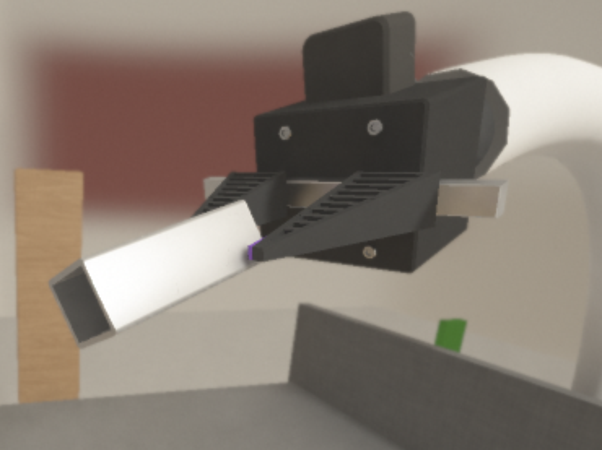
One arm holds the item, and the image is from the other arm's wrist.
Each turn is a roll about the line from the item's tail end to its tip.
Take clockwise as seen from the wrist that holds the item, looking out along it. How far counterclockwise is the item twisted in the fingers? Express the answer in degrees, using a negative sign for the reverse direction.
-27
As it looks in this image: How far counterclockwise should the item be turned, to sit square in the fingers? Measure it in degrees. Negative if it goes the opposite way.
-27
